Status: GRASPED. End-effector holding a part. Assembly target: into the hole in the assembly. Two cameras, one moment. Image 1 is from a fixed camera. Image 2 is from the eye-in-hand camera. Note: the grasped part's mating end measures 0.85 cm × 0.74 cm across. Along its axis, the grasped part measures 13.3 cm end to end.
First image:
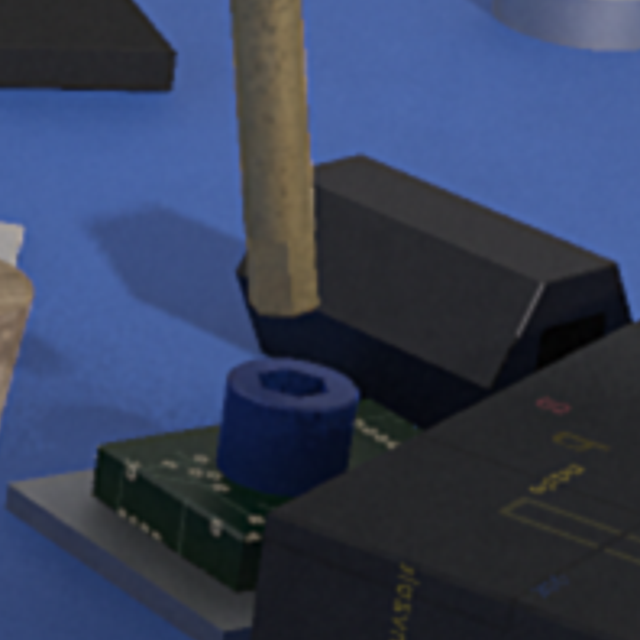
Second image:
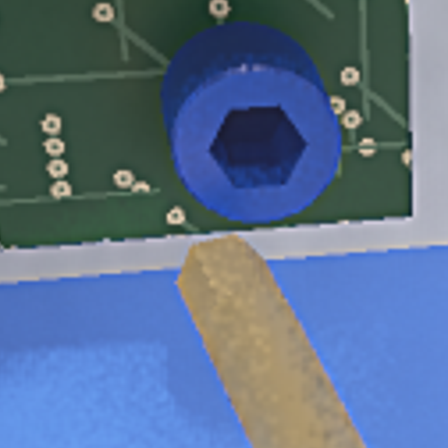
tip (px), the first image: (283, 306)
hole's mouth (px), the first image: (293, 382)
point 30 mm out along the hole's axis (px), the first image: (325, 146)
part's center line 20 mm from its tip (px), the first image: (274, 150)
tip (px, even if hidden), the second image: (219, 268)
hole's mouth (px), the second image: (258, 147)
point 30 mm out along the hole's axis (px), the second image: (306, 302)
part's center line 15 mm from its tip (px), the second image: (265, 360)
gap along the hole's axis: 6 mm
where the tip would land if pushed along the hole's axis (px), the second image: (212, 241)
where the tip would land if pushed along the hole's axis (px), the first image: (278, 349)

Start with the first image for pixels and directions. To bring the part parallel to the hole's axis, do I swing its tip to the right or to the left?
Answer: left

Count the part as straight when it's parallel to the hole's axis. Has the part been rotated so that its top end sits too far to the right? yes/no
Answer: no

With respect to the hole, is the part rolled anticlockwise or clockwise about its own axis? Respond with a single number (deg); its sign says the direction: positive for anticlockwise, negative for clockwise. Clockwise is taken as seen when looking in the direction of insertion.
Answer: 6

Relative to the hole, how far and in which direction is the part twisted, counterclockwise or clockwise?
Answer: It's twisted 6° counterclockwise.

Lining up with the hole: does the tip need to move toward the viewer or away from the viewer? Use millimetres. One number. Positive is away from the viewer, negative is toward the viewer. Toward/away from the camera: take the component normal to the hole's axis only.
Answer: -10

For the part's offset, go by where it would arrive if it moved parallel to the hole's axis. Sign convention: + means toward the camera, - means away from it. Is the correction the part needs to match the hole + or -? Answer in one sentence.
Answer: The correction is +.
